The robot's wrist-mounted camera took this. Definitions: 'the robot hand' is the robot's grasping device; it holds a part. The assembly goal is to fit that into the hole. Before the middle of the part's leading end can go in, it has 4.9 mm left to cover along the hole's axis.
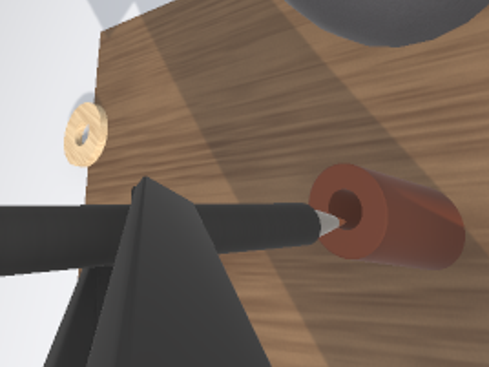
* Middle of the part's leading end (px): x=343, y=221
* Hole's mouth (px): x=345, y=209
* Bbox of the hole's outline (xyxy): [328, 189, 362, 230]
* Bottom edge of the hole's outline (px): x=343, y=229
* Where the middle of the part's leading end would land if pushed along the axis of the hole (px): x=355, y=223
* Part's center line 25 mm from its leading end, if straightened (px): x=279, y=208
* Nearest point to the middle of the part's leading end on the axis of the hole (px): x=333, y=206

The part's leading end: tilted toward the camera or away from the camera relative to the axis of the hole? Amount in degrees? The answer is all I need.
Away, 5°

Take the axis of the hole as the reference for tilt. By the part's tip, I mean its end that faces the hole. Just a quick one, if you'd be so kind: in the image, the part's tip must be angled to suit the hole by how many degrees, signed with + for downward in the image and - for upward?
+6°

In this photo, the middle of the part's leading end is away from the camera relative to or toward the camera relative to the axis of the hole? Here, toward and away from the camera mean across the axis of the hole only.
Toward

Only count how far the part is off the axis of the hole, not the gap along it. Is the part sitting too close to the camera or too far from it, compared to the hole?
Too close
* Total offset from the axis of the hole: 4 mm
